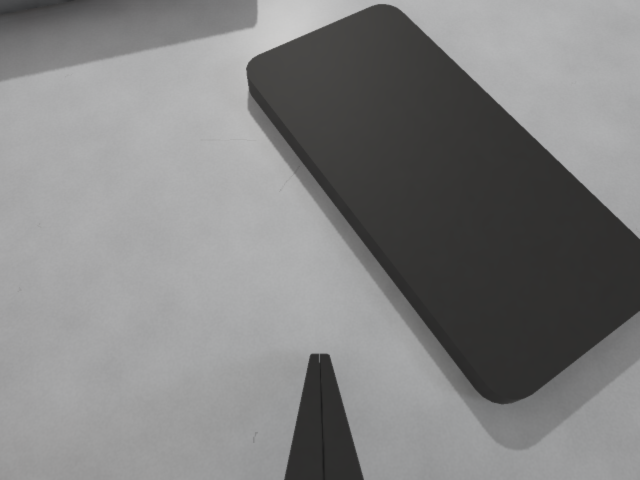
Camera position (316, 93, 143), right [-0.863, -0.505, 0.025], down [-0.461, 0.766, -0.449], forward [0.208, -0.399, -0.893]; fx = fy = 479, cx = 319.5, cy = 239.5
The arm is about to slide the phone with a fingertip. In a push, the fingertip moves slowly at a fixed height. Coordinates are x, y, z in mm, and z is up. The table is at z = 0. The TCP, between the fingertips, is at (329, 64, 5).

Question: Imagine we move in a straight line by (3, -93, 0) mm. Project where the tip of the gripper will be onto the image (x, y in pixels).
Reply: (441, 136)

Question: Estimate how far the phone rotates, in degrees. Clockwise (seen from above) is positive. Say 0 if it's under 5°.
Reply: 0

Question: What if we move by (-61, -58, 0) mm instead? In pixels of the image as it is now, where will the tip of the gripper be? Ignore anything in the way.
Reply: (584, 298)
